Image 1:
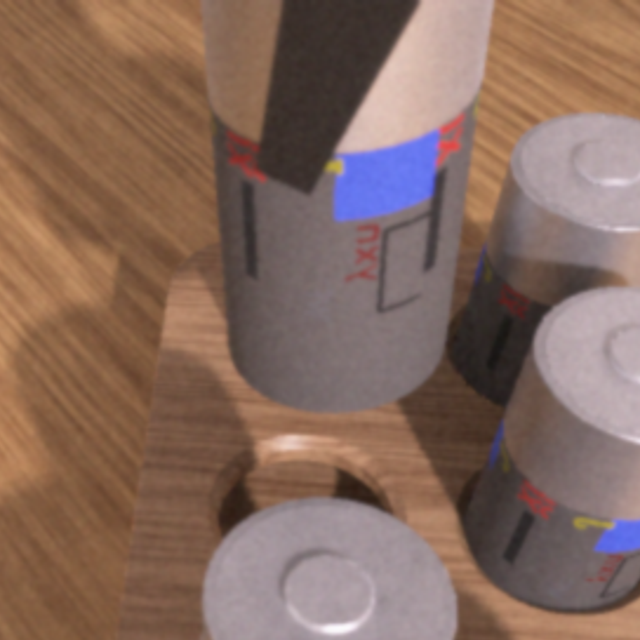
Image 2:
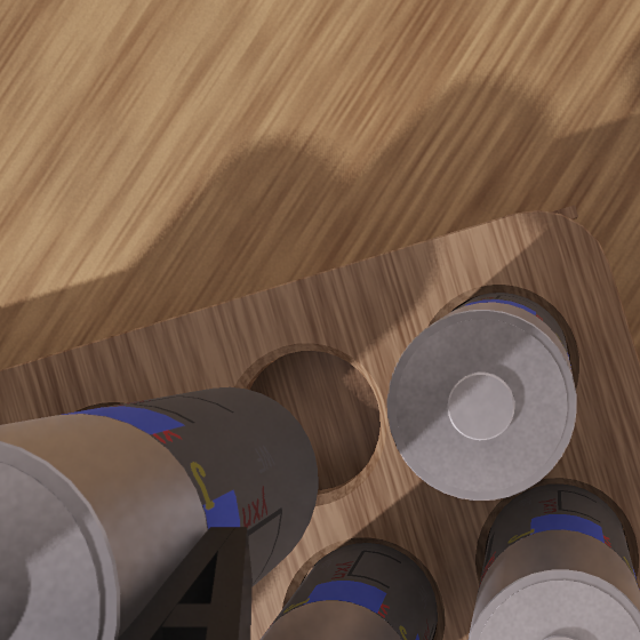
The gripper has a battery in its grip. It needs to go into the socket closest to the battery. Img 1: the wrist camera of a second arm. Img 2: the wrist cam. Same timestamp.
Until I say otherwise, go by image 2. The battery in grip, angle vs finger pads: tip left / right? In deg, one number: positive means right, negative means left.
-0.5

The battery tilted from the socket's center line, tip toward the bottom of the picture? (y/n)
yes

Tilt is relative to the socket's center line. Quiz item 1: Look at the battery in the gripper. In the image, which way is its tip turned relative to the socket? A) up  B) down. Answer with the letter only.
B
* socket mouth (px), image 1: x=306, y=510
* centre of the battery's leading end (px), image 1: x=334, y=338
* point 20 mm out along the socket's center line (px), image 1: x=317, y=442
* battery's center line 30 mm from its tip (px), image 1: x=339, y=165
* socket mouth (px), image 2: x=305, y=424
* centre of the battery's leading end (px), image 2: x=222, y=484
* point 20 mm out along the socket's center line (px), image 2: x=273, y=447
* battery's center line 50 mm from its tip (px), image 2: x=19, y=582
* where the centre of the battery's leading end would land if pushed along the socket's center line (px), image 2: x=307, y=424
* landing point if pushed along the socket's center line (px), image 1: x=306, y=508

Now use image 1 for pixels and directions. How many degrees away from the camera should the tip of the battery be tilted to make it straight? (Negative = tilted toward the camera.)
1.5°

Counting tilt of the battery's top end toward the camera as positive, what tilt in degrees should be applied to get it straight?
1.5°
